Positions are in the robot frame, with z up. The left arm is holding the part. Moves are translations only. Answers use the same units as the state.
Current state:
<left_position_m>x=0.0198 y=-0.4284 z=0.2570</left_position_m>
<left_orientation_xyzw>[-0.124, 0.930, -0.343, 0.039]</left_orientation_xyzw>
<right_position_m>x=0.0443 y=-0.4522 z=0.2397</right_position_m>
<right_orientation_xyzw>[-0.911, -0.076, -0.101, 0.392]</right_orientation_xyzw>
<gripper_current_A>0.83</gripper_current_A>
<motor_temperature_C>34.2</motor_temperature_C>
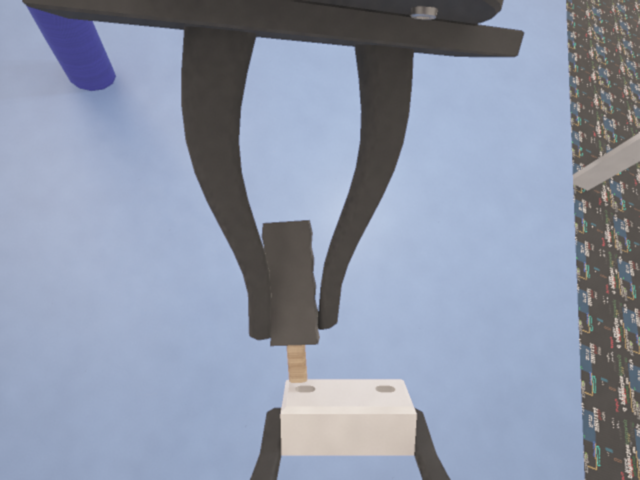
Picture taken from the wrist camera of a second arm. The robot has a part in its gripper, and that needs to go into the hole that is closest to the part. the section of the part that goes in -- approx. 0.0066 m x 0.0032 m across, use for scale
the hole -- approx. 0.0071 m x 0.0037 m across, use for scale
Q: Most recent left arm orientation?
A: [-0.124, 0.930, -0.343, 0.039]
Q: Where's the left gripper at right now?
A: x=0.0198 y=-0.4284 z=0.2570
